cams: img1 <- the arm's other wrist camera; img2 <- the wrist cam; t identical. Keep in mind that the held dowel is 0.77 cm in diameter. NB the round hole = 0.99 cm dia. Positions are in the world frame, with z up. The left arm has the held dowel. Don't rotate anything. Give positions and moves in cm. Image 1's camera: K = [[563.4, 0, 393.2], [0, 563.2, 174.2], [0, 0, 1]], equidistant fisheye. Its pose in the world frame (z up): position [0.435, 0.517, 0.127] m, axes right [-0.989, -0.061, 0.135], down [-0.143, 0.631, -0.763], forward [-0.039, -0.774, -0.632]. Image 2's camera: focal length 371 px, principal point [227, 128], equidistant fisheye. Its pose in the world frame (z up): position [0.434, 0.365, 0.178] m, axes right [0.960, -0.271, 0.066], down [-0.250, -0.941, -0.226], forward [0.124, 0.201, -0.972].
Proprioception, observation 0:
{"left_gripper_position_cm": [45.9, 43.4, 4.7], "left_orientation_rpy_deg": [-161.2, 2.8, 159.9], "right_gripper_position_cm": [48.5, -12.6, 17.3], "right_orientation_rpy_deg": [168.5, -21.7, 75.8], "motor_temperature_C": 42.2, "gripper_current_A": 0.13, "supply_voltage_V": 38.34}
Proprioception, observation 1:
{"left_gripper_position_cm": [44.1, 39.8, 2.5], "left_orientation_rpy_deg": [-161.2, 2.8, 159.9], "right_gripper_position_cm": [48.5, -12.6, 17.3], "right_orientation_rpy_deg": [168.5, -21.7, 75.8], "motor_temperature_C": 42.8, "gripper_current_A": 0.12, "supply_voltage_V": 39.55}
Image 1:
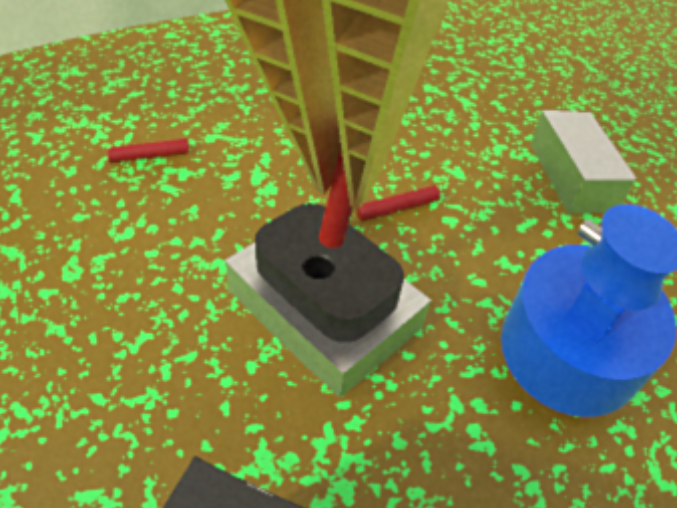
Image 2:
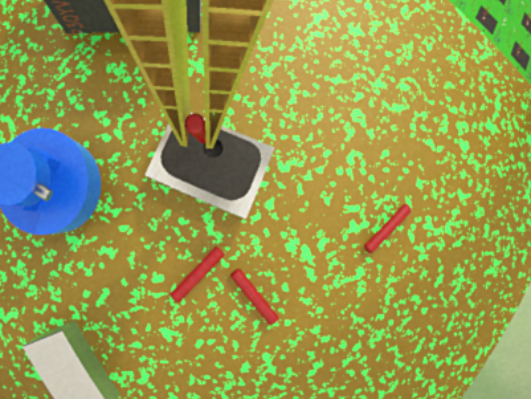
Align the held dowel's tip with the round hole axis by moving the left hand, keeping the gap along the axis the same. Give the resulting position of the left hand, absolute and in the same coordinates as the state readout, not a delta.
[44.5, 39.4, 2.5]
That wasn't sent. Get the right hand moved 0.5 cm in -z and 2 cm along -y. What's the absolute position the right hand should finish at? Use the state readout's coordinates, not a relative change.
[48.5, -14.6, 16.8]
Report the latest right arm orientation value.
[168.5, -21.7, 75.8]
